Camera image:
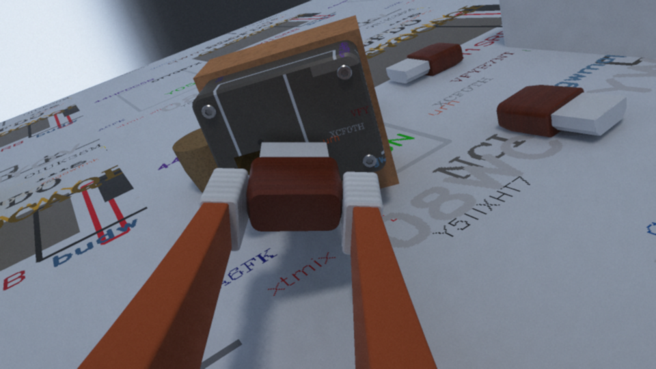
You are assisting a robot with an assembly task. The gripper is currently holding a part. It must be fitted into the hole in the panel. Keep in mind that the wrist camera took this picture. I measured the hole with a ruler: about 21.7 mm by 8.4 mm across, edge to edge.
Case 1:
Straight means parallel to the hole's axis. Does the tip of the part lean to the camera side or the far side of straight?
It leans to the far side, by 3°.
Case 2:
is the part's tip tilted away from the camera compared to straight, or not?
yes
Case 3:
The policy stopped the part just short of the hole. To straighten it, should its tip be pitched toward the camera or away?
Its tip should be pitched toward the camera.
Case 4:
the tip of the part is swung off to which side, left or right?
left
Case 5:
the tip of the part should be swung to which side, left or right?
right
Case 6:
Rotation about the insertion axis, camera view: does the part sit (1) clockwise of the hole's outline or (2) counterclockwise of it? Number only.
1
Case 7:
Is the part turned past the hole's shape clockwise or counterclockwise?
clockwise
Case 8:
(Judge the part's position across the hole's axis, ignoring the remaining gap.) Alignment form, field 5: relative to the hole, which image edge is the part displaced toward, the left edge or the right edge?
Right edge
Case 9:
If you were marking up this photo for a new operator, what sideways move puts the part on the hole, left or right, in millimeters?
Left, 8.1 mm
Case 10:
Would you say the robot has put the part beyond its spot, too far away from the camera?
No
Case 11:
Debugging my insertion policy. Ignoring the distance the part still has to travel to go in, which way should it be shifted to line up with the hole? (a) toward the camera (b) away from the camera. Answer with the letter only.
b
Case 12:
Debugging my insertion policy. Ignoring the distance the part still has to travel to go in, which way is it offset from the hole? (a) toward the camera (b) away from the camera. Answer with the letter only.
a
